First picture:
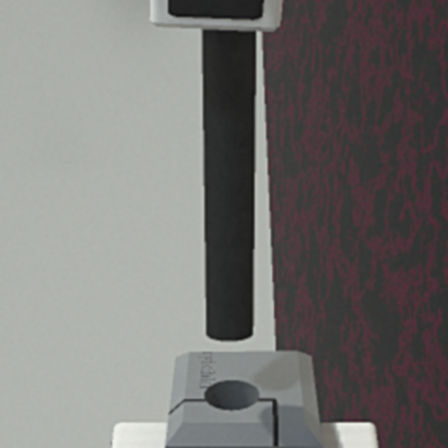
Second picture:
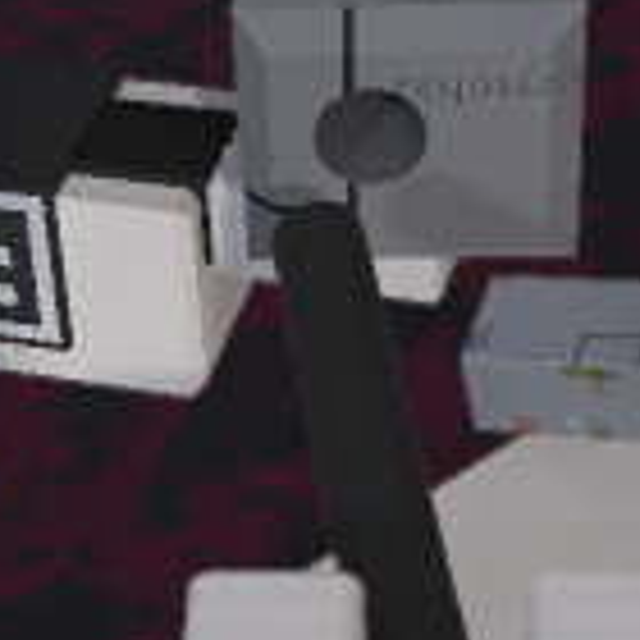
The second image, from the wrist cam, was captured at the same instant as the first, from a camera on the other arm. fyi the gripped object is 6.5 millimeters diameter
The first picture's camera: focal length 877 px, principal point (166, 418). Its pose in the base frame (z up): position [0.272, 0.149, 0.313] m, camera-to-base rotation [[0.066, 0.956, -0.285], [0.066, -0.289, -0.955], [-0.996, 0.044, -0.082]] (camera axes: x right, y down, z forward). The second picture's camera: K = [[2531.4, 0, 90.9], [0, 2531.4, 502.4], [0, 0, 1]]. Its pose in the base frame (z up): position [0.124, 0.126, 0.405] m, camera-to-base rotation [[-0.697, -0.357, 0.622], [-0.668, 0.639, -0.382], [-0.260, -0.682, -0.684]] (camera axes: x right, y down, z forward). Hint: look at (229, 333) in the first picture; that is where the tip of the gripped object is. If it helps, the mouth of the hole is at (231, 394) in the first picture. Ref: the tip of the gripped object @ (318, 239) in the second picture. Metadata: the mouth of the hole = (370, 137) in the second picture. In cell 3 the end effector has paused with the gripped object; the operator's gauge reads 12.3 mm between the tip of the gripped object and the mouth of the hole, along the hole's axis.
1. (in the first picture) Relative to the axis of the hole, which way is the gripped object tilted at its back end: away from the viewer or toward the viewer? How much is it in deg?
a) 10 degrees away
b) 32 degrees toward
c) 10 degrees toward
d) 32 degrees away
a

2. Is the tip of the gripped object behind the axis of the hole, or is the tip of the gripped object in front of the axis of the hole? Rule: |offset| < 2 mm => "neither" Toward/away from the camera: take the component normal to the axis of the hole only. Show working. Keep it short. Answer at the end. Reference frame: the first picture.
The first picture: tip at (229, 333), hole at (231, 394)
The second picture: tip at (318, 239), hole at (370, 137)
Let g be the gap along the axis, d the offset away from the first picture's camera, and s the offset to the right in the first picture
s ≈ -0.2 mm
In the first picture it looks 8.4 mm out along the axis: 0.83 g + 0.55 d = 8.4
In the second picture it looks -3.3 mm across the axis (right is positive): 1.0 d + 0.07 s = -3.3
Solving: g = 12.3 mm, d = -3.3 mm
Answer: In front

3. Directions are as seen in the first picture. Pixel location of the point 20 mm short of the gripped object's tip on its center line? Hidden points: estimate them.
(229, 185)

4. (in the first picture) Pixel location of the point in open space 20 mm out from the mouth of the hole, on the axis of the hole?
(230, 271)

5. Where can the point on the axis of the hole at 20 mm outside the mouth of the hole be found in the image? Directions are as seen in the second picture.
(364, 310)

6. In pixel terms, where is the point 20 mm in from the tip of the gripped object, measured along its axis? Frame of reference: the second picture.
(361, 430)

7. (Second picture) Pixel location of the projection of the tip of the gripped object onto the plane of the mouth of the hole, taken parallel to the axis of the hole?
(324, 136)

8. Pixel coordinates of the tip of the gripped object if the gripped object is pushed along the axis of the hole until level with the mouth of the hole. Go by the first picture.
(230, 407)
